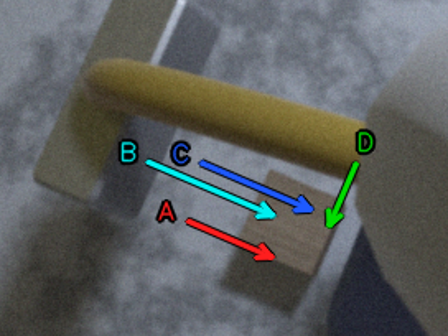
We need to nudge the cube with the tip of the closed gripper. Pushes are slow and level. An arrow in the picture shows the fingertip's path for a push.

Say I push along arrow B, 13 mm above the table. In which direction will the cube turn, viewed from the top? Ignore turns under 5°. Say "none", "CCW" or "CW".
none
